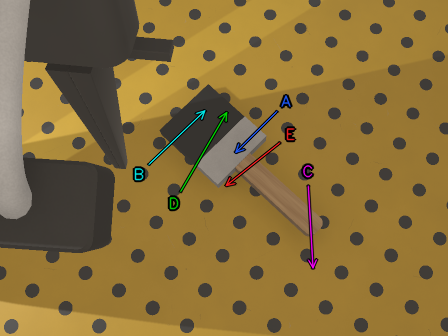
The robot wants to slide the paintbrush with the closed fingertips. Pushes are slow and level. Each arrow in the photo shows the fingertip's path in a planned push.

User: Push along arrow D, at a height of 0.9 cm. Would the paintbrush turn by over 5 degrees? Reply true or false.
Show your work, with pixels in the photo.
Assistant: The push goes from (180, 191) to (226, 112).
In the photo, it goes mostly up.
The center of mass is at (234, 155).
The push's line passes left of the center of mass.
Pushing up, left of the center of mass, turns it clockwise.
Answer: true
